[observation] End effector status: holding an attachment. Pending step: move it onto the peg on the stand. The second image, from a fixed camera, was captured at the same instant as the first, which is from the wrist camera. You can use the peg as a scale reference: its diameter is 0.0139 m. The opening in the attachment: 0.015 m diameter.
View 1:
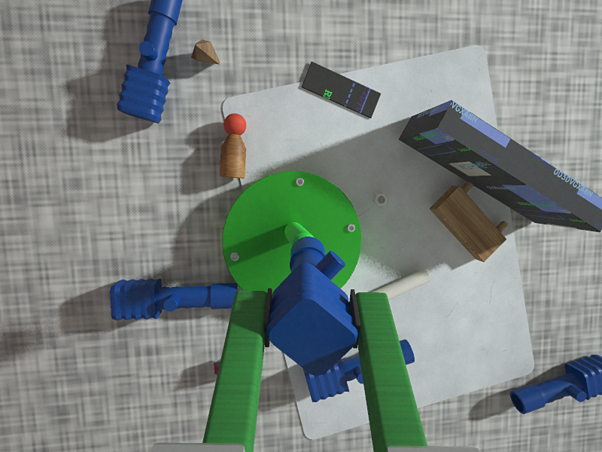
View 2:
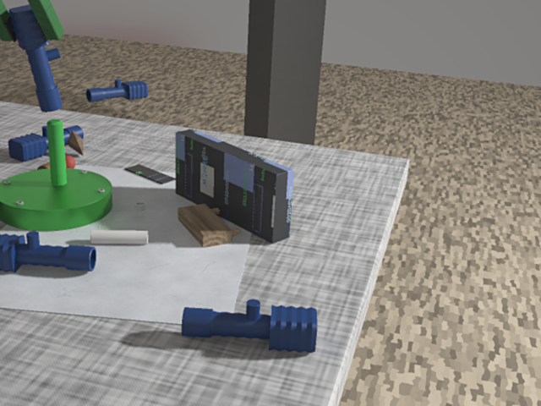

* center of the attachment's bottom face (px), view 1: [307, 252]
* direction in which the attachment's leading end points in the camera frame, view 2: [0.11, 0.87, 0.48]
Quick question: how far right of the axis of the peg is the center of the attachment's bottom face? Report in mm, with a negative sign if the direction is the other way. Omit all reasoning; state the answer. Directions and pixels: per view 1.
0.1
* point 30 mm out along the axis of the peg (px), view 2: [52, 87]
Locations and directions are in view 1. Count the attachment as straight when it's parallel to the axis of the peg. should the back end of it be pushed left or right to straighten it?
right
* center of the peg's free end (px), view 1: [304, 244]
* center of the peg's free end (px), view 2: [54, 120]
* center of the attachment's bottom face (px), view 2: [51, 108]
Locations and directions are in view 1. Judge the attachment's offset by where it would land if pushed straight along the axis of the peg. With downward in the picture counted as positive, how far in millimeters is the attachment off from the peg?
+2.7 mm
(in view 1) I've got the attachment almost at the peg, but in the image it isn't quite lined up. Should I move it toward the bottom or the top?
top
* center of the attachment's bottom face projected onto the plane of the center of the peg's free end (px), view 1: [305, 249]
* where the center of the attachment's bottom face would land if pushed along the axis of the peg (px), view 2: [52, 121]
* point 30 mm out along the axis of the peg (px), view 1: [312, 254]
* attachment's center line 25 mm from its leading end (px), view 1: [308, 269]
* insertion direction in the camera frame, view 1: [-0.12, -0.11, 0.99]
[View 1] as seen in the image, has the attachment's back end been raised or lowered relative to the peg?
it's been lowered.
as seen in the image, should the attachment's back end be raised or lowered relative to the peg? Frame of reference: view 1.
it should be raised.
